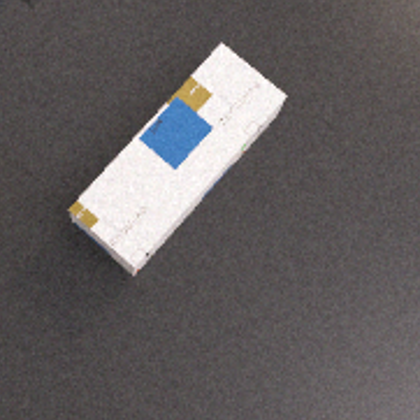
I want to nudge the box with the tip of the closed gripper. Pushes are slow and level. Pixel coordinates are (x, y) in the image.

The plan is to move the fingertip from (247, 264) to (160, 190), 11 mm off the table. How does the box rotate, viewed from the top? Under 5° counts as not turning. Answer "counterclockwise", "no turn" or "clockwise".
clockwise
